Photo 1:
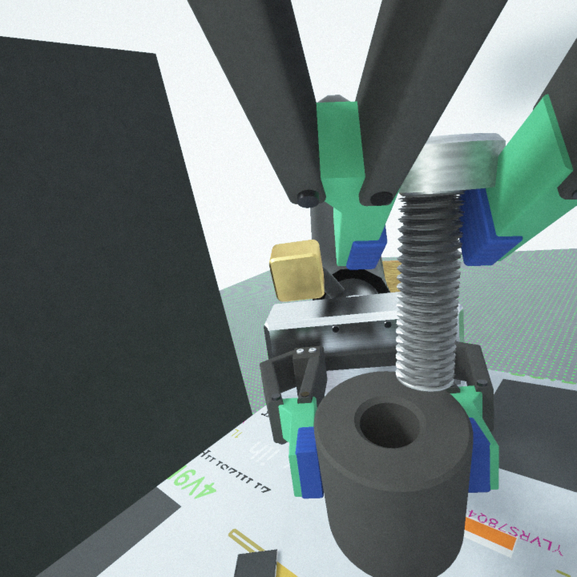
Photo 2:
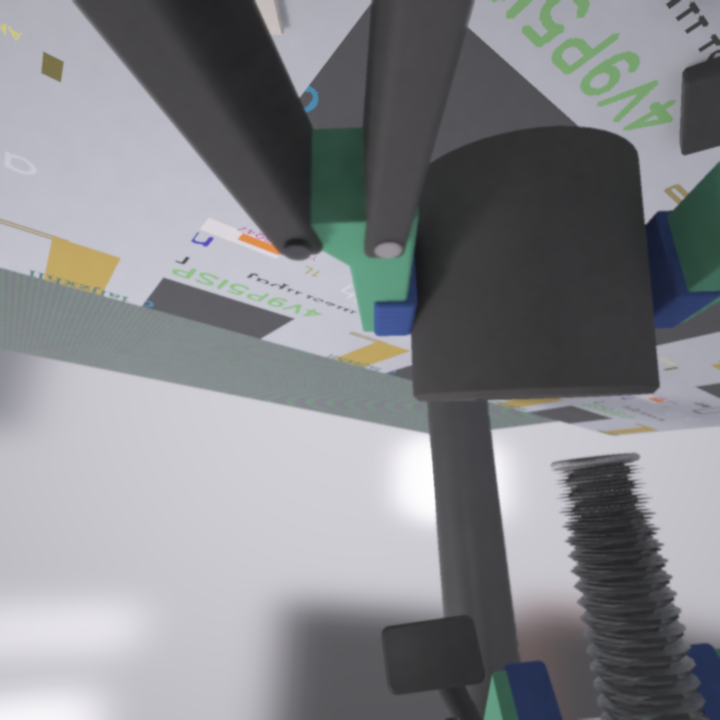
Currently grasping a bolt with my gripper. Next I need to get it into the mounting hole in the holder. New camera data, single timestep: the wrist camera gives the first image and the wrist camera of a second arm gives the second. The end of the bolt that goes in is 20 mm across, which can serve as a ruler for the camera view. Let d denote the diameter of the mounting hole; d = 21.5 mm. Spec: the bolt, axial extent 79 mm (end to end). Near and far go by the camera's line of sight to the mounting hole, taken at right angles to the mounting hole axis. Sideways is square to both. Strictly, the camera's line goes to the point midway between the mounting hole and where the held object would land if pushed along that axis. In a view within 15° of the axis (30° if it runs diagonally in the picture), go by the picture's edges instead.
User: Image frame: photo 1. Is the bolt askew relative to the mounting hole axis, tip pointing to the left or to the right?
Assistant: left
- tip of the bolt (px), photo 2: (593, 458)
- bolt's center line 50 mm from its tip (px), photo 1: (429, 237)
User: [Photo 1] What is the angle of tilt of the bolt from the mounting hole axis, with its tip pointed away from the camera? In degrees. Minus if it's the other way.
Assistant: -11
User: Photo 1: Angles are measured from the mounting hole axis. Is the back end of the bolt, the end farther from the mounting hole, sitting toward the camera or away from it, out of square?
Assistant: Away from it
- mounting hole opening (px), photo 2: (525, 398)
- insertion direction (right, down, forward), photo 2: [-0.03, -0.99, 0.10]
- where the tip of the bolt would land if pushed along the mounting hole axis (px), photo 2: (588, 396)
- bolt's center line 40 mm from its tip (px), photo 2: (637, 650)
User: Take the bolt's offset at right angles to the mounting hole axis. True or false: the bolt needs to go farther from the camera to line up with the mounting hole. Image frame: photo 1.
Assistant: False
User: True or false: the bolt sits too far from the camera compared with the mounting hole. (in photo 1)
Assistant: True
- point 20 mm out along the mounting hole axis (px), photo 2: (531, 480)
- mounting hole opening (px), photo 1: (389, 420)
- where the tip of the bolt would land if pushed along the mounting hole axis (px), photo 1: (423, 408)
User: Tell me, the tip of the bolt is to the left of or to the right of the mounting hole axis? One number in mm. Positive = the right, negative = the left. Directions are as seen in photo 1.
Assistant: +12.1
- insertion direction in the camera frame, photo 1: [0.15, 0.88, 0.44]
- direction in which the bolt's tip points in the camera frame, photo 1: [0.06, 0.96, 0.28]
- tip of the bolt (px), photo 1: (424, 378)
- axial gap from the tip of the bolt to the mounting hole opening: 14.5 mm
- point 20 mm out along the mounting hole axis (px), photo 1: (387, 377)
